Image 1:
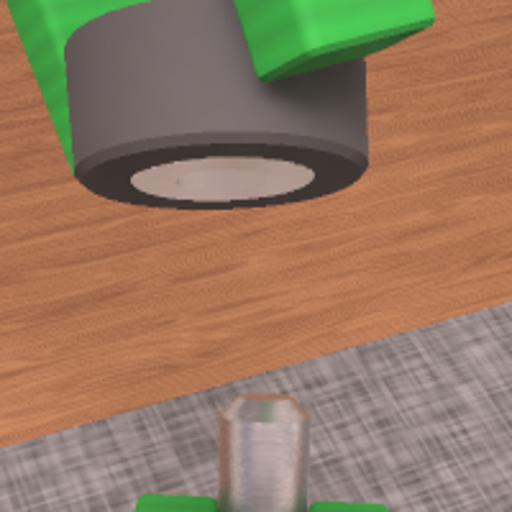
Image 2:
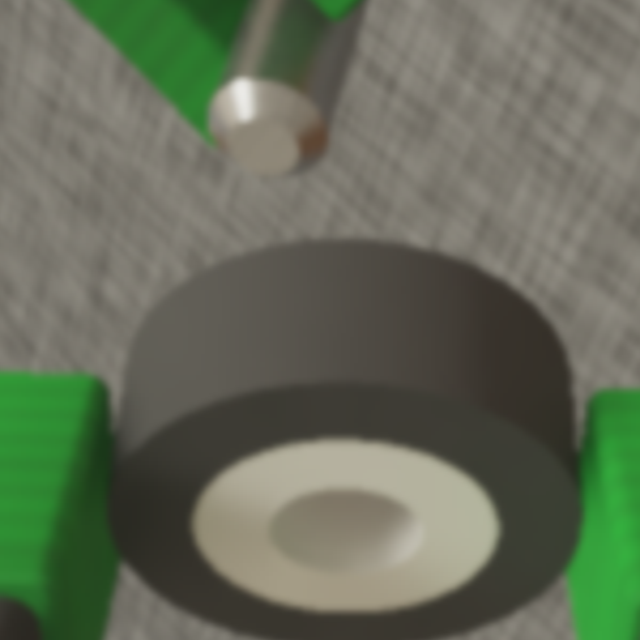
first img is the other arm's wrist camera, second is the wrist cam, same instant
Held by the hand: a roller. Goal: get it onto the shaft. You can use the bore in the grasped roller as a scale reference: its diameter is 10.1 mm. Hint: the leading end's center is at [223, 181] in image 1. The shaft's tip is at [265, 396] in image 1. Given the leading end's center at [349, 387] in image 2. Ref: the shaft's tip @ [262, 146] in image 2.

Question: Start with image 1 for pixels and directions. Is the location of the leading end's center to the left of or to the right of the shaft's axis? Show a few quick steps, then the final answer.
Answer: Leading end at [223, 181], shaft at [265, 396]
Gap along the axis ≈ 21.2 mm
Pushed straight on, it lands at [221, 382]
Its miss has a component of 43.9 px left
Scale that way ≈ 9.24 px/mm
Offset = 43.9 / 9.24 = 4.8 mm
Answer: Left
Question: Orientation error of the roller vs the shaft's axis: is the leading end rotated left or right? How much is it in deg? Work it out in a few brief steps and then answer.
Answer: Leading end at [223, 181]
10 mm back along its center line: [217, 80]
If it were straight, that would be at [224, 77]
The difference has a component of 7.2 px left
At about 9.68 px/mm, that's 7.2 / 9.68 = 0.7 mm
Its tail end leans asin(0.7 / 10) = 4° that way, so its leading end points right
Answer: Right, 4°
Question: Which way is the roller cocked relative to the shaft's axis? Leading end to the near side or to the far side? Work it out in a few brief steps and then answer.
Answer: Leading end at [223, 181]
10 mm back along its center line: [217, 80]
If it were straight, that would be at [224, 77]
The difference has a component of 2.6 px to the far side
At about 1.69 px/mm, that's 2.6 / 1.69 = 1.5 mm
Its tail end leans asin(1.5 / 10) = 9° that way, so its leading end points to the near side
Answer: Near side
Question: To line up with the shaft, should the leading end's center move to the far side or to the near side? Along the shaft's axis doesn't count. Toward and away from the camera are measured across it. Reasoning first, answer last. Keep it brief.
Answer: Image 1: leading end at [223, 181], shaft at [265, 396]
Image 2: leading end at [349, 387], shaft at [262, 146]
Let g be the gap along the axis, d the offset away from image 1's camera, and s the offset to the right in image 1
s ≈ -4.8 mm
In image 1 it looks 22.4 mm out along the axis: 0.99 g + 0.14 d = 22.4
In image 2 it looks 10.9 mm across the axis (right is positive): 0.95 d - 0.31 s = 10.9
Solving: g = 21.2 mm, d = 9.9 mm
Answer: Near side
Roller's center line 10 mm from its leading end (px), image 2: [346, 505]
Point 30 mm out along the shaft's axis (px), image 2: [163, 445]
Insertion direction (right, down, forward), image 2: [0.17, -0.79, 0.58]
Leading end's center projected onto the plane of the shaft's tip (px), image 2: [400, 182]
